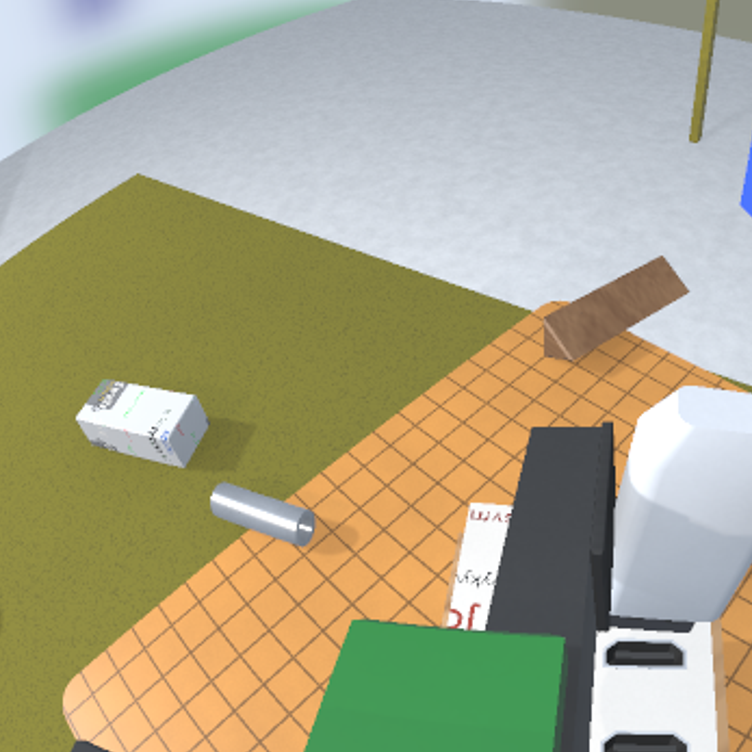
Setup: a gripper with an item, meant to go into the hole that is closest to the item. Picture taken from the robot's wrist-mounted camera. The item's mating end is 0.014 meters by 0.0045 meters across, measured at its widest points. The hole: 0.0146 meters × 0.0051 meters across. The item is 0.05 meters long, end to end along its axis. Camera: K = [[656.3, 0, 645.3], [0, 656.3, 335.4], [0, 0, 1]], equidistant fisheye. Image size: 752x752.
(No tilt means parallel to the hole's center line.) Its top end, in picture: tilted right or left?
right
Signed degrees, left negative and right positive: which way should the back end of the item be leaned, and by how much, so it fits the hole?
-6°
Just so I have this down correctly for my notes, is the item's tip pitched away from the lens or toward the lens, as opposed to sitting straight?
Toward
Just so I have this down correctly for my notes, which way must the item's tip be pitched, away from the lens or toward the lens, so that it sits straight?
Away
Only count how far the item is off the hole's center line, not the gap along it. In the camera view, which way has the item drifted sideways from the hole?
To the left
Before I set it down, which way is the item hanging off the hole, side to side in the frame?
Left
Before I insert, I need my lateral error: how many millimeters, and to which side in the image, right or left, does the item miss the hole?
0.9 mm, left
